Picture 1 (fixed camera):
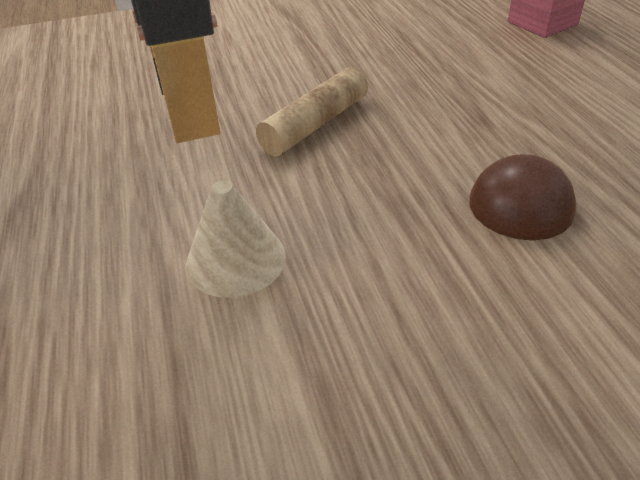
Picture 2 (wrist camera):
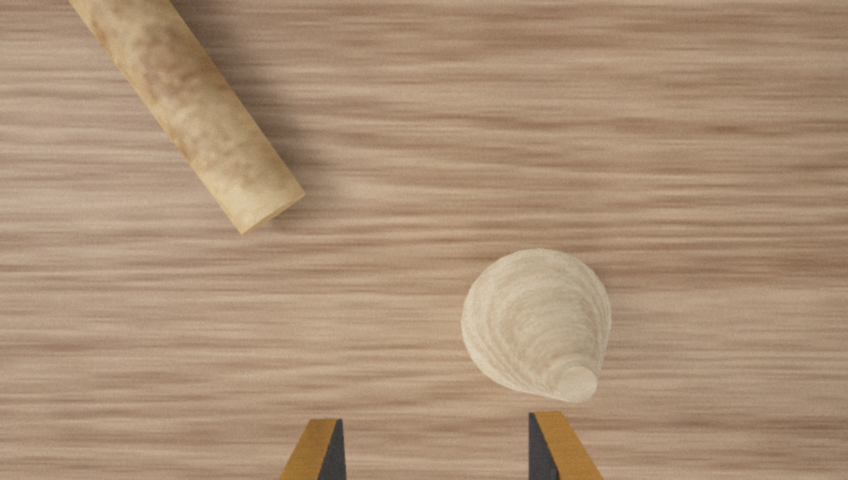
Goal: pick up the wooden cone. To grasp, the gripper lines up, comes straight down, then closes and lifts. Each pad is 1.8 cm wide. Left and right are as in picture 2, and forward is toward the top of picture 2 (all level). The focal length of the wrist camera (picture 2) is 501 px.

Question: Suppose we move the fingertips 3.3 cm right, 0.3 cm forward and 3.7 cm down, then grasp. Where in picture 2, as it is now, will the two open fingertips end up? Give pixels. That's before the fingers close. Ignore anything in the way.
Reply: [492, 366] and [625, 362]

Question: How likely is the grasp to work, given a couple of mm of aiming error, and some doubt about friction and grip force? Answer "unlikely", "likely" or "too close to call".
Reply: likely

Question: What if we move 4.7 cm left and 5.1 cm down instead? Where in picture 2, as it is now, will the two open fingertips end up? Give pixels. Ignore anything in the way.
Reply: [212, 356] and [332, 352]

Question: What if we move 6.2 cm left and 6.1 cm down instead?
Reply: [177, 343] and [289, 339]
